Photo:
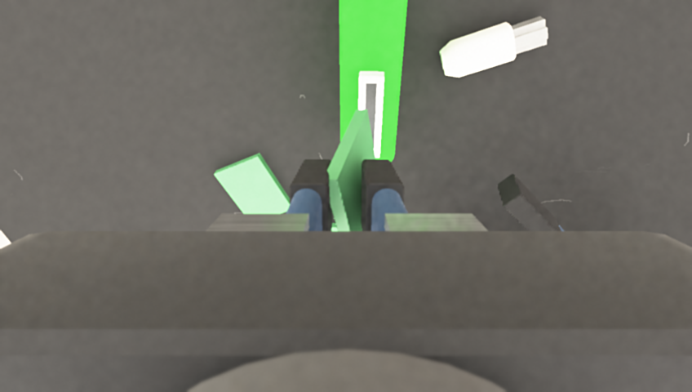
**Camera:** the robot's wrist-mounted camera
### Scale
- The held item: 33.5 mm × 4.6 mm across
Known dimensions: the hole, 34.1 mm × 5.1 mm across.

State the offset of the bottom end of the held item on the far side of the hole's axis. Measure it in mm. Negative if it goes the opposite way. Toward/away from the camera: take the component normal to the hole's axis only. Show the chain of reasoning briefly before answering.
Leading end at [368, 145], hole at [369, 119]
Gap along the axis ≈ 20.0 mm
Pushed straight in, it lands at [369, 124]
Its miss has a component of 4.9 px further from the camera
Scale that way ≈ 2.03 px/mm
Offset = 4.9 / 2.03 = 2.4 mm
Answer: 2.4
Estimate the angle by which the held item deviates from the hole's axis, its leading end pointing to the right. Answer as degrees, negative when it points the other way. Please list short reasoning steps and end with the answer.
Leading end at [368, 145]
30 mm back along its center line: [350, 192]
If it were straight, that would be at [366, 186]
The difference has a component of 15.5 px to the left
At about 2.81 px/mm, that's 15.5 / 2.81 = 5.5 mm
Its rear end leans asin(5.5 / 30) = 11° that way, so its leading end points to the right
Answer: 11
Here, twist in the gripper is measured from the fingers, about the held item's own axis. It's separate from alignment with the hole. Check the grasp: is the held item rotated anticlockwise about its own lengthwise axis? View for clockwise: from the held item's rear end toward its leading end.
yes
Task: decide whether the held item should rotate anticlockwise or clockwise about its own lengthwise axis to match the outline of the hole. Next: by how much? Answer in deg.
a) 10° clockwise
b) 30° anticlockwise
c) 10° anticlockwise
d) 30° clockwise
a
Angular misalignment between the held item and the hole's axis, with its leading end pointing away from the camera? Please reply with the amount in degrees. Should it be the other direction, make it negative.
-6
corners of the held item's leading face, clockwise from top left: [355, 109], [367, 109], [379, 178], [369, 178]
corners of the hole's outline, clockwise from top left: [365, 82], [377, 83], [374, 153], [363, 152]
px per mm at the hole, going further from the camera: 2.1
